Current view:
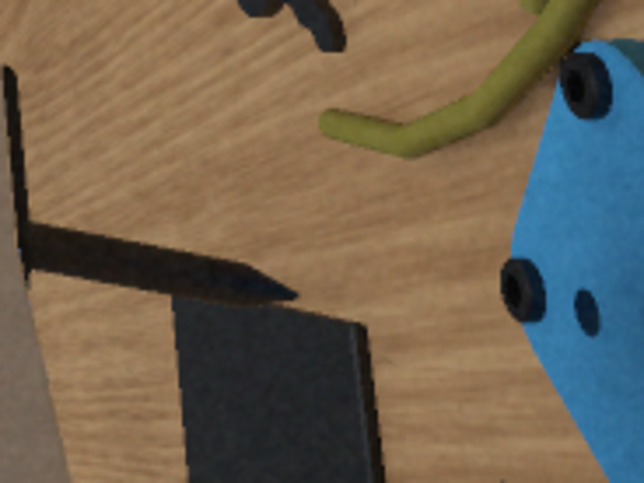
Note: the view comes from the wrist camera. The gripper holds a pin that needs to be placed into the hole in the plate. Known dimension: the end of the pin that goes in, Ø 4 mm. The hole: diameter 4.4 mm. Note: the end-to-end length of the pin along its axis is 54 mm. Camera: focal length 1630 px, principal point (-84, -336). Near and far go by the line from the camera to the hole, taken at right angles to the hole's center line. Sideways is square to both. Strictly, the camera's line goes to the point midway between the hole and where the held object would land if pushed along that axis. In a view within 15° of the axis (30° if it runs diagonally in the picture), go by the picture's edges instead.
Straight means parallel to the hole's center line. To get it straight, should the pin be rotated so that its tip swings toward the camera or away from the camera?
Toward the camera

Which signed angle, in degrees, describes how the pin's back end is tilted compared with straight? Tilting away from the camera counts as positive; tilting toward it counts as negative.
-14°

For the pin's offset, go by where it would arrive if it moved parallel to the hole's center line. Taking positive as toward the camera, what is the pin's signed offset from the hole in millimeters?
-1.3 mm

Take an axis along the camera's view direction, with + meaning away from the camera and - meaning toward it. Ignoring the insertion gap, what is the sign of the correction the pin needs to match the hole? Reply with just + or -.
-

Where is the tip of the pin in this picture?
(297, 296)

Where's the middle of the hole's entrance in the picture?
(587, 312)

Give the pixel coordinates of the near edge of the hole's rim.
(599, 312)

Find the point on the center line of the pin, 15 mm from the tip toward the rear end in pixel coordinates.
(157, 269)

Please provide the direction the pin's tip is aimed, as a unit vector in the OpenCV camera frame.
[0.92, 0.27, 0.28]

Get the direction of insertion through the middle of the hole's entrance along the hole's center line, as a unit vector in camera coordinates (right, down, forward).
[0.99, -0.01, 0.15]

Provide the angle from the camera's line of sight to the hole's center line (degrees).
61°

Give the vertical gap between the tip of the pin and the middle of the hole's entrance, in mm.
27.8 mm

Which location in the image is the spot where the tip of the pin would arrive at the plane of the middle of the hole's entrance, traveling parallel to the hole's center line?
(573, 277)

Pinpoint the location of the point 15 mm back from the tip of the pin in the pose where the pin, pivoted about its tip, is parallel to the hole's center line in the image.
(143, 306)

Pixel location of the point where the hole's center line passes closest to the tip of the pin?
(308, 333)
